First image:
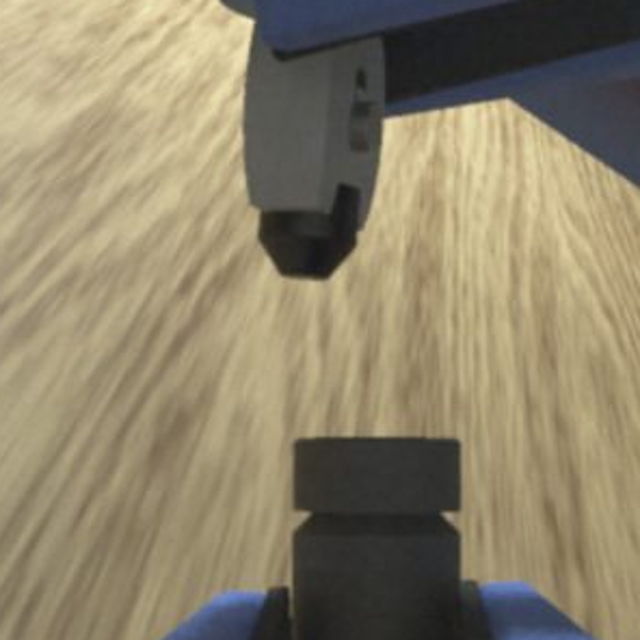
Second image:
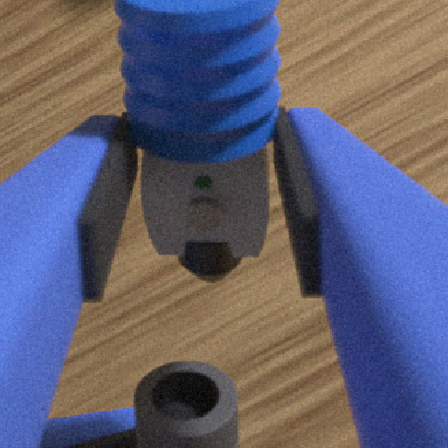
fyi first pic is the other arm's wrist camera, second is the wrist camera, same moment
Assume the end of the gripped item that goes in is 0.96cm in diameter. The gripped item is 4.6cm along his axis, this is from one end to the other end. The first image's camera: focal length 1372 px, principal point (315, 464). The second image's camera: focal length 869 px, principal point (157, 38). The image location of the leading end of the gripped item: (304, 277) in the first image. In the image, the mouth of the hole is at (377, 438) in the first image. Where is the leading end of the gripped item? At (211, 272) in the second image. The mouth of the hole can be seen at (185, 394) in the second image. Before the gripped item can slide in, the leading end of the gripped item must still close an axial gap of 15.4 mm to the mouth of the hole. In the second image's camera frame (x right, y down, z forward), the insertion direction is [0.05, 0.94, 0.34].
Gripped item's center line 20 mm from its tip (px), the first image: (321, 66)
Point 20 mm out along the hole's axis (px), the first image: (377, 218)
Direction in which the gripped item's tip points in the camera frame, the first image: [-0.08, 1.00, 0.03]
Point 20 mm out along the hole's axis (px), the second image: (179, 279)
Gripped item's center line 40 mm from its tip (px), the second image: (197, 26)
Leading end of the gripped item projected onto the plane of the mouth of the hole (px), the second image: (214, 356)
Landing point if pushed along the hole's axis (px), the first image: (303, 439)
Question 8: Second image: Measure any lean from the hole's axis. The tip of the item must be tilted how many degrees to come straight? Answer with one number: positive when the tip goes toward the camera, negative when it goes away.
+5°
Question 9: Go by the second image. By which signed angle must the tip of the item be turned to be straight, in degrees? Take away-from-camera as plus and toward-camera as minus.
-5°
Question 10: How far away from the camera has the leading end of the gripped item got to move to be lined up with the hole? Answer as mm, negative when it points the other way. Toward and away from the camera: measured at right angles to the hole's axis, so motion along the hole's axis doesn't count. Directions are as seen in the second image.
-7.8
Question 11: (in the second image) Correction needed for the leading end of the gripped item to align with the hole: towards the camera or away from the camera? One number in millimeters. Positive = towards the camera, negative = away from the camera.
7.8
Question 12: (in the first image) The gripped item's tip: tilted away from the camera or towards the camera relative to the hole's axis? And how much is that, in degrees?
Away, 2 deg
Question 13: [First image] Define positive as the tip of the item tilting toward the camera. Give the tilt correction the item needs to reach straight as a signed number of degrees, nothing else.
2
